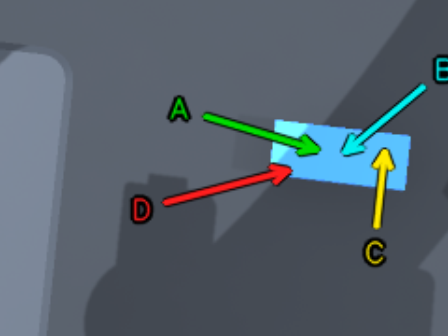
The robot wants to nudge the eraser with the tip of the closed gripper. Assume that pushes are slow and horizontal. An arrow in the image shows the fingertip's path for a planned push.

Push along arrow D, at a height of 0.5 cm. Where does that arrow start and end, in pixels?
From (165, 202) to (288, 170)

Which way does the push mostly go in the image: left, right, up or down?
right

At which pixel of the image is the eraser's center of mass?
(339, 155)

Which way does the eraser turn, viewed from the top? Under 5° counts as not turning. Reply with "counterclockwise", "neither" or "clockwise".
neither
